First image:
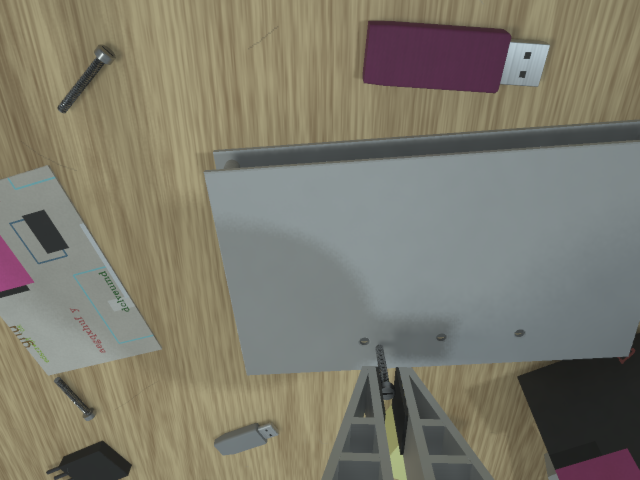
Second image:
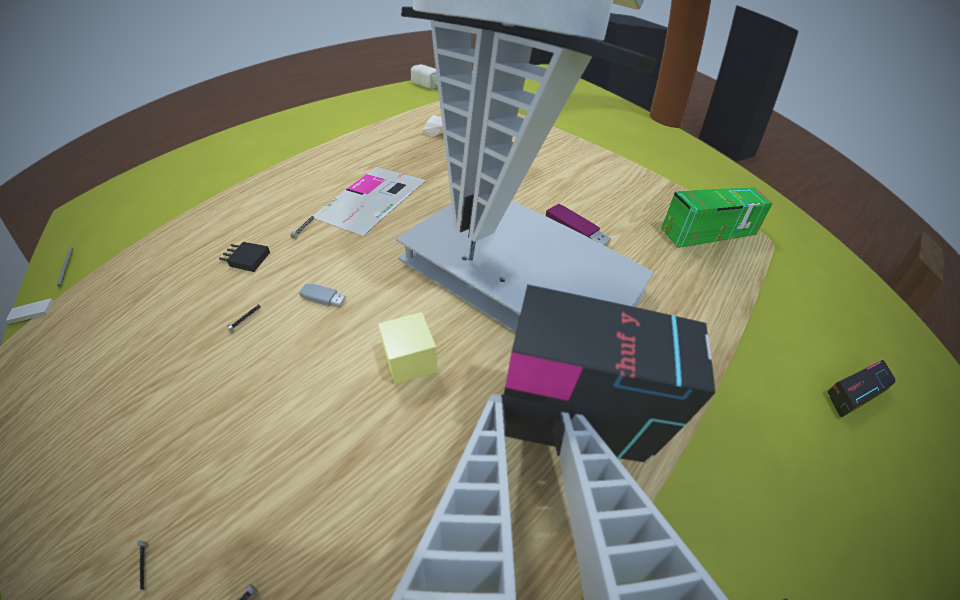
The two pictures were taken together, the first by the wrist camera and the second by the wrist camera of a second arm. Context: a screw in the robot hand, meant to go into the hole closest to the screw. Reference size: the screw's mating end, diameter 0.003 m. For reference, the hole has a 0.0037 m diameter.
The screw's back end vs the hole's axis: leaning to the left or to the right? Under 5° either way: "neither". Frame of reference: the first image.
neither
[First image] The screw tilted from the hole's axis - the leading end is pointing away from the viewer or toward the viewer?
away
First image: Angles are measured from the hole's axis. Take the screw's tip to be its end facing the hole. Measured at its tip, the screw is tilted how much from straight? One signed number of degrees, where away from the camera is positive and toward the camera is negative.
+8°
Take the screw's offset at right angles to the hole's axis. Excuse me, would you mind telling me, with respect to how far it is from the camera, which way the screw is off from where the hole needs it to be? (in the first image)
Too far from the camera
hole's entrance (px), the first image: [364, 342]
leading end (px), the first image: [379, 347]
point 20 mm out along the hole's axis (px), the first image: [368, 383]
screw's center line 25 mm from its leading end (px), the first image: [386, 393]
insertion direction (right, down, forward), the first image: [0.01, -0.54, 0.84]
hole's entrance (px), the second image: [464, 257]
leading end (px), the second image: [470, 259]
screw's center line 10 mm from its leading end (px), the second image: [472, 245]
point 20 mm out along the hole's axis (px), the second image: [465, 231]
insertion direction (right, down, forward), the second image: [-0.04, 0.67, 0.74]
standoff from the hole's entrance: 0.22 cm
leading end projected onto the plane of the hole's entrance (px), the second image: [470, 262]
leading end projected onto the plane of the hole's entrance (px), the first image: [378, 343]
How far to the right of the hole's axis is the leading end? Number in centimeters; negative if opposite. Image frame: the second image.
0.34
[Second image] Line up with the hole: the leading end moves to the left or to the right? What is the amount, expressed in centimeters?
left, 0.34 cm
